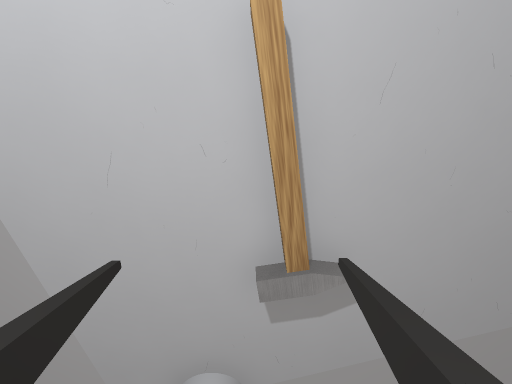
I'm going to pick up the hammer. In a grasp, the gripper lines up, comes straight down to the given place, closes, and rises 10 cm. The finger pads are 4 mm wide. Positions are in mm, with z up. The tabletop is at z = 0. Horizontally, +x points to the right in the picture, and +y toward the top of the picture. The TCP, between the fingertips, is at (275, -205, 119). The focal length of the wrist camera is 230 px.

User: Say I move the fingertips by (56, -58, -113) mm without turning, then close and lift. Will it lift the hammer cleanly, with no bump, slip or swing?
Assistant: Yes

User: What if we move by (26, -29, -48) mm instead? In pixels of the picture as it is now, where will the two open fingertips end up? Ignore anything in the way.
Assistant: (204, 260) and (346, 258)

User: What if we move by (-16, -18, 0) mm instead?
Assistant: (93, 298) and (301, 295)

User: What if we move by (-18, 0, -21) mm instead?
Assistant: (108, 241) and (290, 239)

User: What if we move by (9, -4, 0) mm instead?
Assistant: (143, 272) and (358, 269)

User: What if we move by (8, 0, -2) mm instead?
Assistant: (141, 260) and (353, 258)

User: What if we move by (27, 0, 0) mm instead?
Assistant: (182, 263) and (398, 260)

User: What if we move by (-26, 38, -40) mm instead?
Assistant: (102, 165) and (273, 164)
